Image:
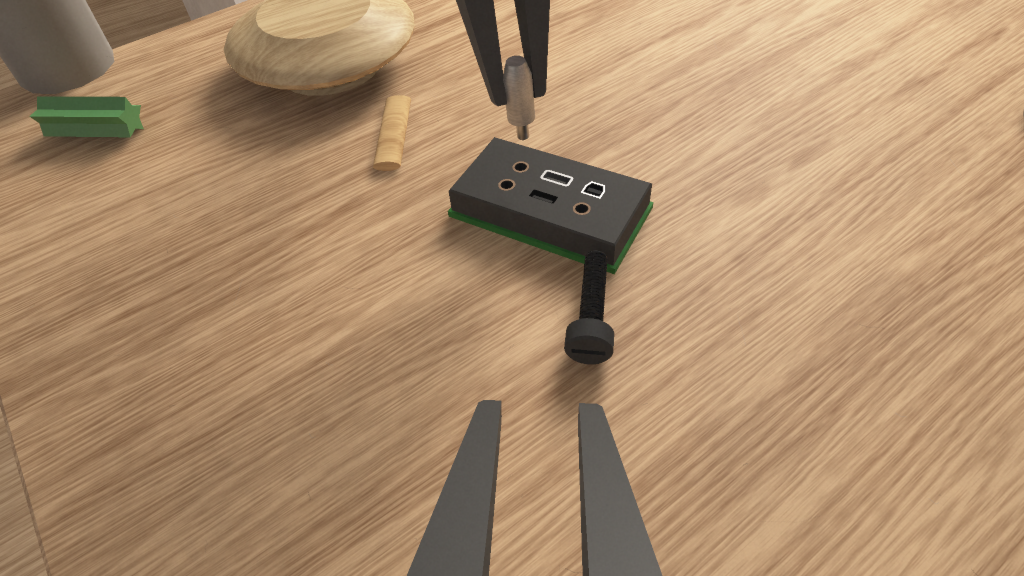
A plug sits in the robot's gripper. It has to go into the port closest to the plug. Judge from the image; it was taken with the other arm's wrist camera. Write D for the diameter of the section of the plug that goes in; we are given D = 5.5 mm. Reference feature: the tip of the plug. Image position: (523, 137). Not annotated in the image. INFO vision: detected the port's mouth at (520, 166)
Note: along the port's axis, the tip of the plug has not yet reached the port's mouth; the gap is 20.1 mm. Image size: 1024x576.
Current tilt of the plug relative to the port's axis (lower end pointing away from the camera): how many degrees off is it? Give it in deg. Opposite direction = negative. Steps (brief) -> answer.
Lower end at (523, 137)
30 mm back along its center line: (517, 79)
If it were straight, that would be at (520, 79)
The difference has a component of 0.6 px closer to the camera
At about 1.36 px/mm, that's 0.6 / 1.36 = 0.4 mm
Its top leans asin(0.4 / 30) = 1° that way, so its lower end points farther from the camera
Answer: 1

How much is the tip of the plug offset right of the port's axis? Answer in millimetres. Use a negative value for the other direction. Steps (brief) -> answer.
Lower end at (523, 137), port at (520, 166)
Gap along the axis ≈ 20.1 mm
Pushed straight in, it lands at (525, 172)
Its miss has a component of 4.1 px right
Scale that way ≈ 2.1 px/mm
Offset = 4.1 / 2.1 = 2.0 mm
Answer: 2.0

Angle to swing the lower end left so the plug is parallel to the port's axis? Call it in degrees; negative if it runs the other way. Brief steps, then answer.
Lower end at (523, 137)
30 mm back along its center line: (517, 79)
If it were straight, that would be at (520, 79)
The difference has a component of 2.9 px left
At about 2.4 px/mm, that's 2.9 / 2.4 = 1.2 mm
Its top leans asin(1.2 / 30) = 2° that way, so its lower end points right
Answer: 2

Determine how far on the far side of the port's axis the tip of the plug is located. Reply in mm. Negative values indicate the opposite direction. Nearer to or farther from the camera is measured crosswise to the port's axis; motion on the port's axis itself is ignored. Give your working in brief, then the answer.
Lower end at (523, 137), port at (520, 166)
Gap along the axis ≈ 20.1 mm
Pushed straight in, it lands at (525, 172)
Its miss has a component of 5.4 px closer to the camera
Scale that way ≈ 1.37 px/mm
Offset = 5.4 / 1.37 = 3.9 mm
Answer: -3.9

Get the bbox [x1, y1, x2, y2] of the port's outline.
[514, 162, 526, 170]

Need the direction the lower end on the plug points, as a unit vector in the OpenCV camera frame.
[0.10, 0.63, 0.77]
